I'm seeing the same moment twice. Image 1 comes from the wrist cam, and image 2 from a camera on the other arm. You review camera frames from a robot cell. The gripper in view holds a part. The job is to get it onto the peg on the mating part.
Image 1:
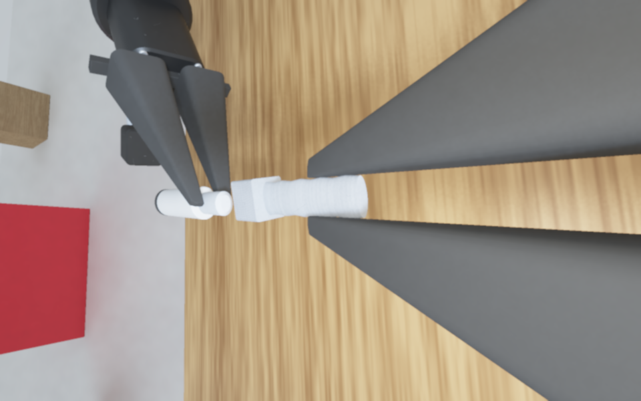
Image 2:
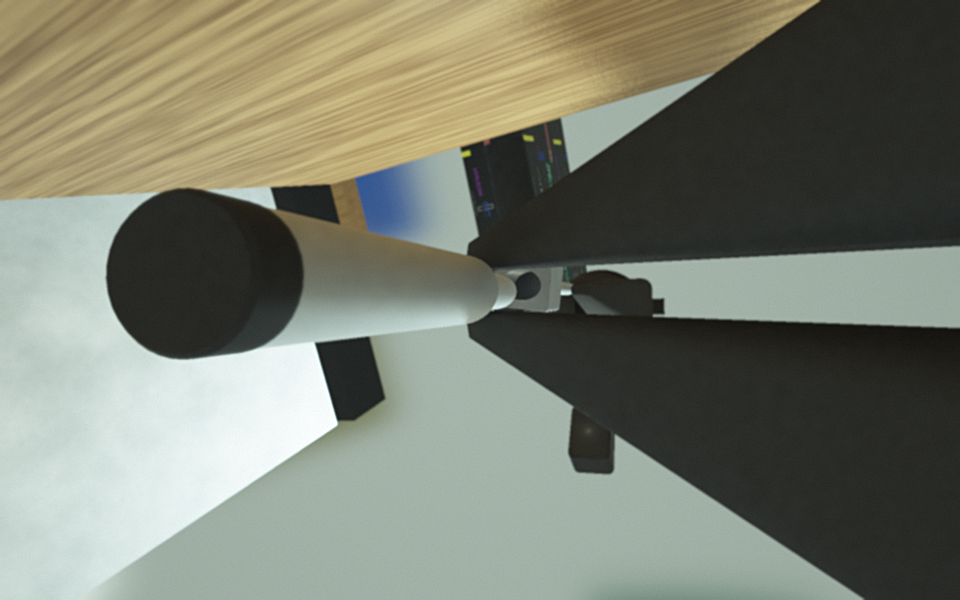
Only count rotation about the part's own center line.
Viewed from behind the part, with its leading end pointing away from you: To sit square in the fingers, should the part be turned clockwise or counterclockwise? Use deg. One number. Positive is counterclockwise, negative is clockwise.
-7.8
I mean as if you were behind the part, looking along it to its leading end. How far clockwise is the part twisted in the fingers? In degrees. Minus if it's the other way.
-7.8
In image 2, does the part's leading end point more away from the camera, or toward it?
Toward
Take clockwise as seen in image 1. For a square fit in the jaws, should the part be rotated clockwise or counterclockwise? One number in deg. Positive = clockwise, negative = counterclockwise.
7.8
